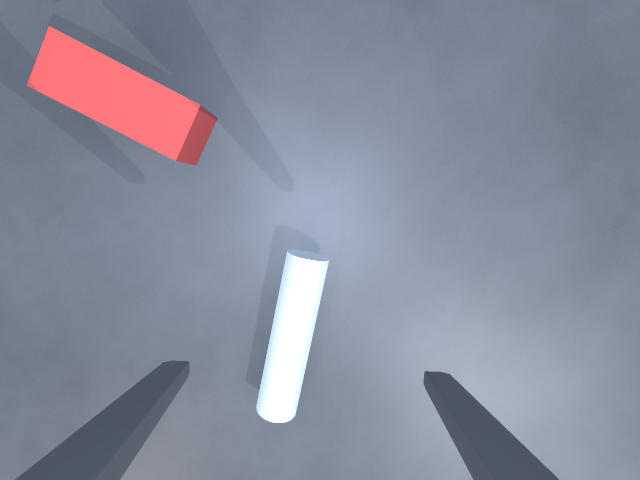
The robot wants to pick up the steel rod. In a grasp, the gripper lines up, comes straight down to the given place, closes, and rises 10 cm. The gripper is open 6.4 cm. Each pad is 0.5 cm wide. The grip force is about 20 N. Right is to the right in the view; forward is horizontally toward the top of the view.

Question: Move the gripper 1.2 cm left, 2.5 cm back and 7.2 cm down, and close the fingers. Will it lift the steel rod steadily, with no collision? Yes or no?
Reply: Yes

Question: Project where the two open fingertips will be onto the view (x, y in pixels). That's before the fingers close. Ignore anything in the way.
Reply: (223, 339) and (352, 345)

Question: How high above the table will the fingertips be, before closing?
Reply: 1.1 cm

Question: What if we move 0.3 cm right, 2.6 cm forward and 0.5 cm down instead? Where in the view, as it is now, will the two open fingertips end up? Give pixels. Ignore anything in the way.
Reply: (201, 268) and (431, 279)

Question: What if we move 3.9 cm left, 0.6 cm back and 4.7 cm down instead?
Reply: (137, 321) and (292, 328)

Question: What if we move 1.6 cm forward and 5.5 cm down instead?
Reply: (235, 266) and (384, 273)

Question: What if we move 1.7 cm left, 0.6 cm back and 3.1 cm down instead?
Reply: (174, 339) and (349, 346)

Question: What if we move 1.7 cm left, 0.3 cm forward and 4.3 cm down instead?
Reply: (188, 304) and (348, 311)

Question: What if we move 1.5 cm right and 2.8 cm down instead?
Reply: (260, 327) and (439, 335)

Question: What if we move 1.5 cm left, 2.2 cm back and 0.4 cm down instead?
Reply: (149, 432) and (367, 440)
